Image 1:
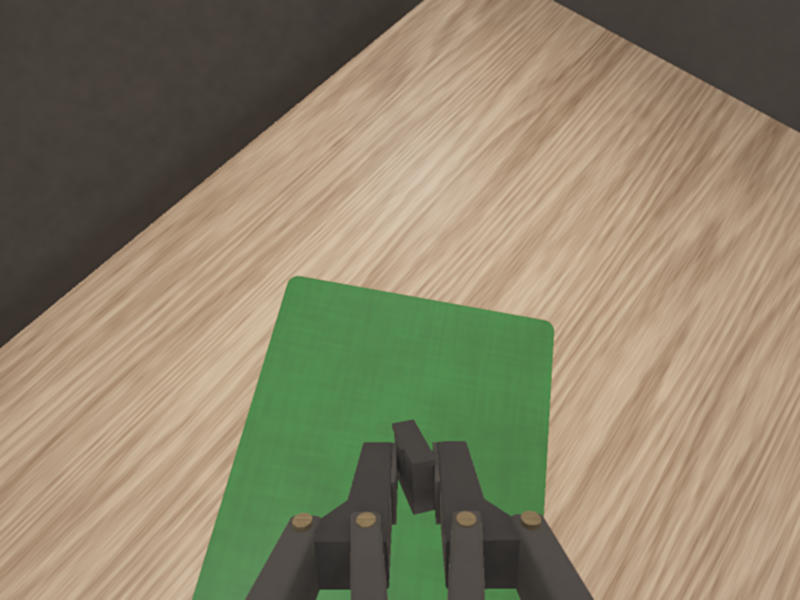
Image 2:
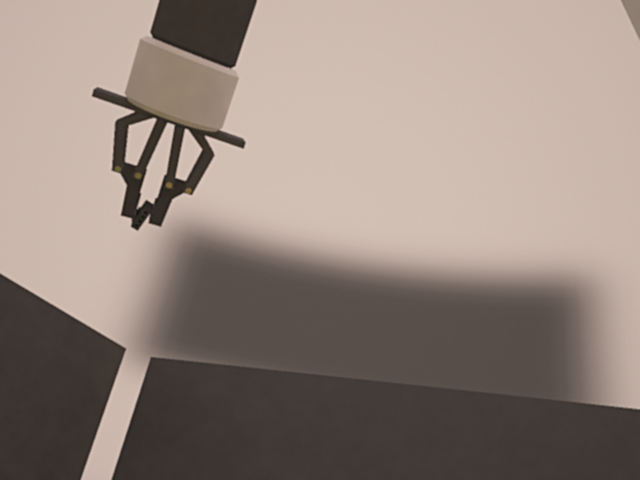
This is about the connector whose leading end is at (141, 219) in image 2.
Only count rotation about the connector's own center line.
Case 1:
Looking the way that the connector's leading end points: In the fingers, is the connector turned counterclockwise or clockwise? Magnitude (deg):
16.9° counterclockwise
